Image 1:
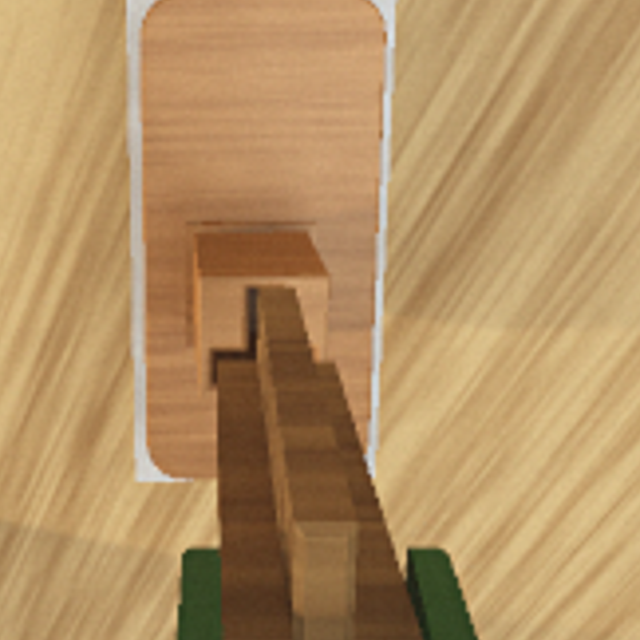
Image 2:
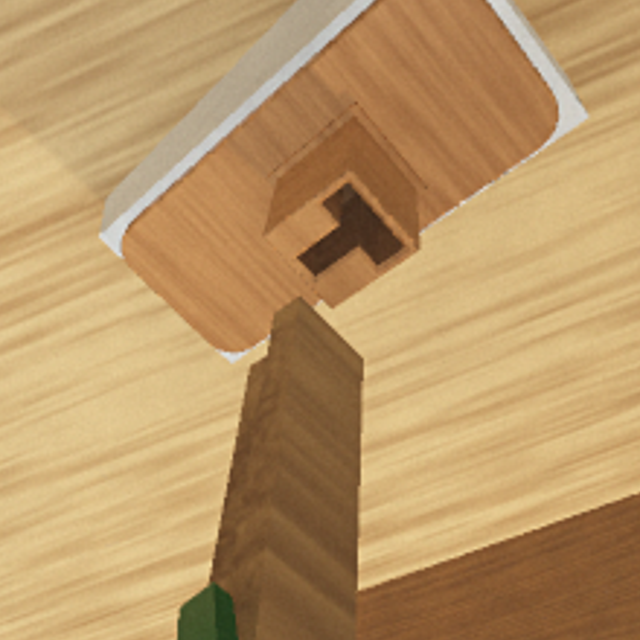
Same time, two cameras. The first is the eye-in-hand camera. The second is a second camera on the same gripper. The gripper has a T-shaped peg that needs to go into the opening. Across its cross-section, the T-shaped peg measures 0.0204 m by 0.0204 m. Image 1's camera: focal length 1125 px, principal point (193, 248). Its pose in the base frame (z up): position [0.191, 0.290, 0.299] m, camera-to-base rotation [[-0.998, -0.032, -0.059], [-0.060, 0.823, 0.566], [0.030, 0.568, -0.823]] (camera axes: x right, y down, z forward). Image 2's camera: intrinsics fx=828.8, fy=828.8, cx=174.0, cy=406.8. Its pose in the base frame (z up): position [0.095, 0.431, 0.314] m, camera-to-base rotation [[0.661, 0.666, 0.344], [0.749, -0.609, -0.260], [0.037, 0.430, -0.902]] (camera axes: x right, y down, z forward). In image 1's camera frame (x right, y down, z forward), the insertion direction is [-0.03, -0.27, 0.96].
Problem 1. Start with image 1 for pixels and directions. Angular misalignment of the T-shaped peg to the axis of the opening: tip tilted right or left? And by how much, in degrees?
2° right
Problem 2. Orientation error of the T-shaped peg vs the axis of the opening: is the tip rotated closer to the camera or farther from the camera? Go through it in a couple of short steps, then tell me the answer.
If it were straight, the T-shaped peg would be seen about 21° from end-on
It's seen about 19° from end-on
Its back end leans 21 - 19 = 2° closer to the camera, so its tip points farther from the camera
Answer: Farther
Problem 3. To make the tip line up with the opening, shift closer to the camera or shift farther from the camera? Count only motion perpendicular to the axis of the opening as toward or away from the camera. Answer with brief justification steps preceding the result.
Image 1: tip at (275, 342), opening at (264, 338)
Image 2: tip at (295, 348), opening at (340, 243)
Let g be the gap along the axis, d the offset away from image 1's camera, and s the offset to the right in image 1
s ≈ 1.9 mm
In image 1 it looks 1.2 mm out along the axis: 0.36 g + 0.93 d - 0.01 s = 1.2
In image 2 it looks 22.5 mm out along the axis: 0.46 g - 0.76 d - 0.47 s = 22.5
Solving: g = 32.3 mm, d = -11.2 mm
Answer: Farther
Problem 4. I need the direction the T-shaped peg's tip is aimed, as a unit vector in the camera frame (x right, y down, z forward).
[0.01, -0.24, 0.97]
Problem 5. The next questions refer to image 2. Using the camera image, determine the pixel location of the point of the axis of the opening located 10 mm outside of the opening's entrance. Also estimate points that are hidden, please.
(338, 264)
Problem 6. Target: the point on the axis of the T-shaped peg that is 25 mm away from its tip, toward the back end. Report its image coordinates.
(285, 427)
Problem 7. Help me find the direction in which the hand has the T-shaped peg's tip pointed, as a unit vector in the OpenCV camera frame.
[0.18, -0.65, 0.73]
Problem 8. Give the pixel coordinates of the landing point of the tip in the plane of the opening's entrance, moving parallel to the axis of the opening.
(306, 273)
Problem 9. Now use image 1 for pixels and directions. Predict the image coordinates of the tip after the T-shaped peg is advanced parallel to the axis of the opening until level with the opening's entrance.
(259, 285)
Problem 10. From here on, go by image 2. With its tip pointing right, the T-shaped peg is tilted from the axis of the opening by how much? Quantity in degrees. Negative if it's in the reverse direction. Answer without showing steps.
-1
